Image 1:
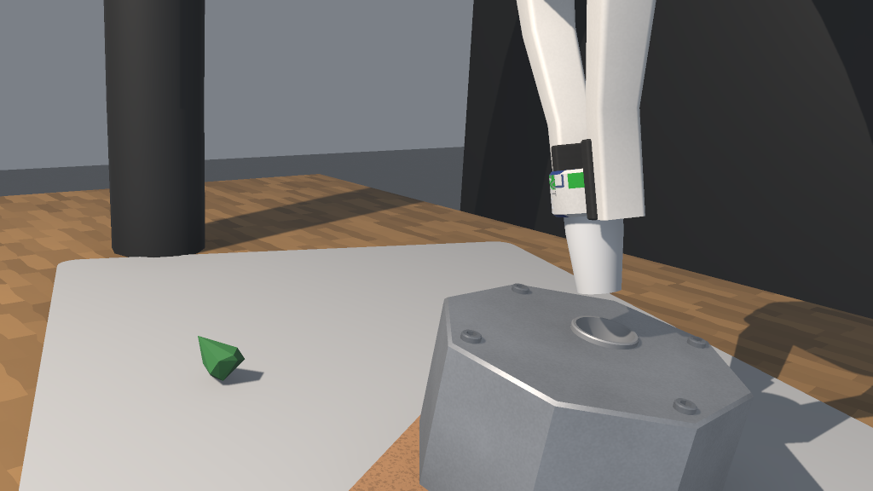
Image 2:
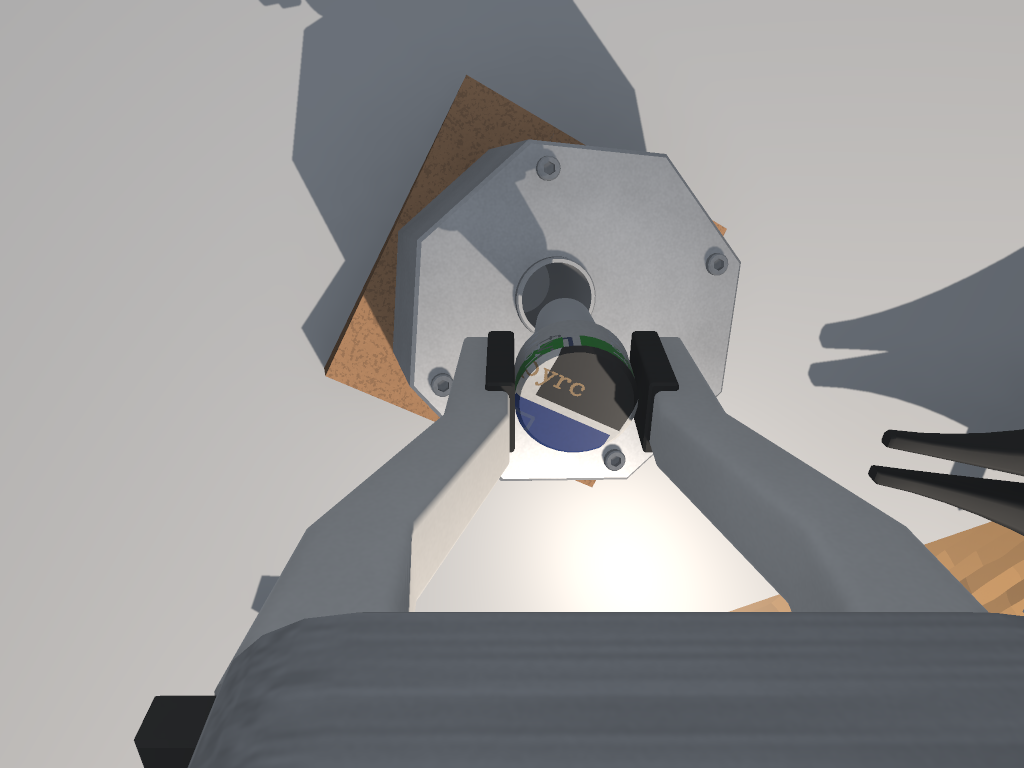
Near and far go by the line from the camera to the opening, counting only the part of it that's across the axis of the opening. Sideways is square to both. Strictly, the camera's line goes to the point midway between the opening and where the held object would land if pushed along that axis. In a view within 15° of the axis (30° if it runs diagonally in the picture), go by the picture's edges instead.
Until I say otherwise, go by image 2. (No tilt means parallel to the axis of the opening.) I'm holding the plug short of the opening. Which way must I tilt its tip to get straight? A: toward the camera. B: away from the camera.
A

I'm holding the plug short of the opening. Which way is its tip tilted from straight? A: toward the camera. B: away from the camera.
B

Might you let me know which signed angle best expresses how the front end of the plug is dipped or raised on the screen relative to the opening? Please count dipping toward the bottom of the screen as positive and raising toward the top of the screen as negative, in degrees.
-19°

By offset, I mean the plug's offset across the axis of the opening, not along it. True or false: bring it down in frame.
False

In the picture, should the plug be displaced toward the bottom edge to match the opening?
No
